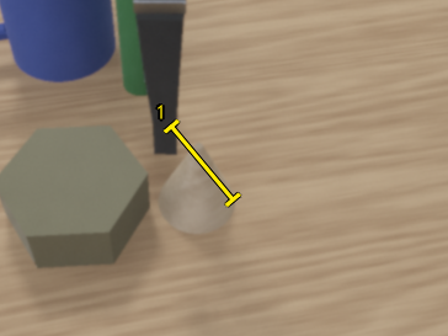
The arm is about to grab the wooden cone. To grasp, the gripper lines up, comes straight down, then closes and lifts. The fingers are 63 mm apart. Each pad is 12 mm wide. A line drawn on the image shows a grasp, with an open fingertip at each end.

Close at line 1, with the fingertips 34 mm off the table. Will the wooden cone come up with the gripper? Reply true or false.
true
